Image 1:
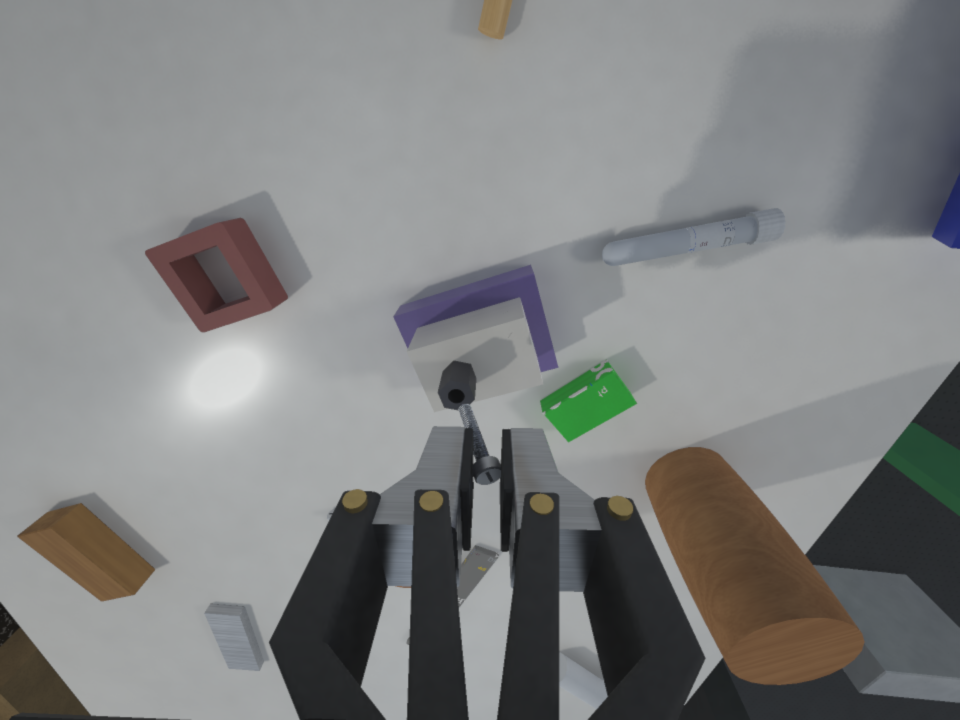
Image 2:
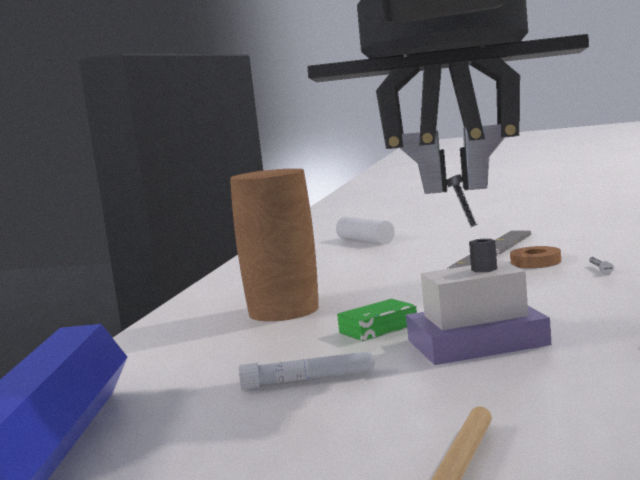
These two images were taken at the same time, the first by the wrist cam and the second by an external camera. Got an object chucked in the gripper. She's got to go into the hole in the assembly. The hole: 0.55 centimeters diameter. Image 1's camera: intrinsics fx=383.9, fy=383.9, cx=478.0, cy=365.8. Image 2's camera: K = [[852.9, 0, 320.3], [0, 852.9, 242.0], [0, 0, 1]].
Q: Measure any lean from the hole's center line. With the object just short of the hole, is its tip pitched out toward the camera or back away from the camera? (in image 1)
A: Out toward the camera
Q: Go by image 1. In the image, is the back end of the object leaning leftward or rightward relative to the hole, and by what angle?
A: Rightward, 20°
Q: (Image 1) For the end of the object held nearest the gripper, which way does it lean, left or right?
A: right
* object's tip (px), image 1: [464, 408]
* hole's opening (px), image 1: [456, 396]
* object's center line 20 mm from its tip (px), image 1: [483, 461]
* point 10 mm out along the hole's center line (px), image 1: [453, 414]
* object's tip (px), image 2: [474, 226]
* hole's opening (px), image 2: [482, 240]
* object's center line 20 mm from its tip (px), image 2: [457, 186]
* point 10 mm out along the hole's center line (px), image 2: [480, 219]
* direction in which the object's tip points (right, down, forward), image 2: [0.38, 0.92, -0.08]
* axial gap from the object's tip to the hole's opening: 7 mm
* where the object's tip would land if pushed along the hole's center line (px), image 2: [475, 241]
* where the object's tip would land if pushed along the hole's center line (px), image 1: [466, 395]
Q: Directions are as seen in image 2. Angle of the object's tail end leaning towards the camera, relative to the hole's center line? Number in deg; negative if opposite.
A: -12
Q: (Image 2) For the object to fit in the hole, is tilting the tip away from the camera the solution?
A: Yes
